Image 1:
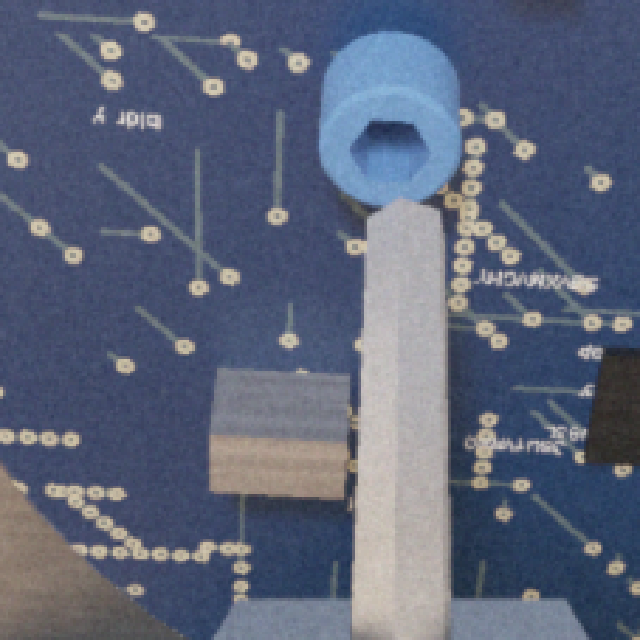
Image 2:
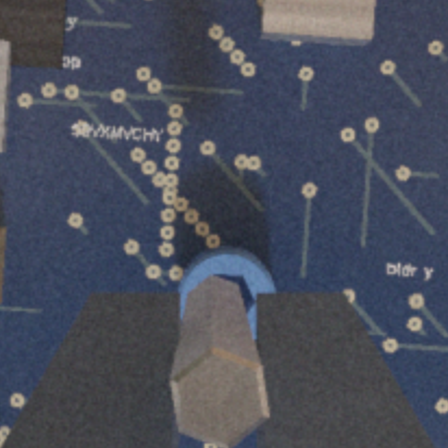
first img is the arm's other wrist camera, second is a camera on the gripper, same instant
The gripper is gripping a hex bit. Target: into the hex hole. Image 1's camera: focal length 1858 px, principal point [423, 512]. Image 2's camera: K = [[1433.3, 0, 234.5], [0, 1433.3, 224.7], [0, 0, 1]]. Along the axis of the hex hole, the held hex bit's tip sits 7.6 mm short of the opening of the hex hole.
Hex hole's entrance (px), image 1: [390, 152]
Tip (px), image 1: [406, 228]
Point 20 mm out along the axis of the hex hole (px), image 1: [386, 352]
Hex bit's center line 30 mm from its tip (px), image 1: [402, 597]
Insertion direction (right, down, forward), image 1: [0.00, -0.69, 0.72]
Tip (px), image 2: [215, 303]
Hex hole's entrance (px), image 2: [226, 299]
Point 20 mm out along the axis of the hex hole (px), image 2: [229, 325]
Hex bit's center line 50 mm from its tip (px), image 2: [219, 386]
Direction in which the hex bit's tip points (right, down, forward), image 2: [-0.02, -0.03, 1.00]
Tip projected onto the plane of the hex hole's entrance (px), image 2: [215, 294]
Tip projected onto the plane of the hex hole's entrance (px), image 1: [406, 158]
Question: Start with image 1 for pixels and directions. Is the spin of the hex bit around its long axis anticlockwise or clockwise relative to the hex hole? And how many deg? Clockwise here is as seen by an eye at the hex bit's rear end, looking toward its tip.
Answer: Clockwise, 17°
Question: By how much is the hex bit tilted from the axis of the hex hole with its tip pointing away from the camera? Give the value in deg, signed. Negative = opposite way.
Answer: -1
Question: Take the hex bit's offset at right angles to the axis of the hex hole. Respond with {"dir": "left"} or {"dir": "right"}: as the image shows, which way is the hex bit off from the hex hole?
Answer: {"dir": "right"}
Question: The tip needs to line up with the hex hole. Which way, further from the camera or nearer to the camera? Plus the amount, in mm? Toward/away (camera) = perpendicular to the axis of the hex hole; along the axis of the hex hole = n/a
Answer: Nearer, 0.4 mm
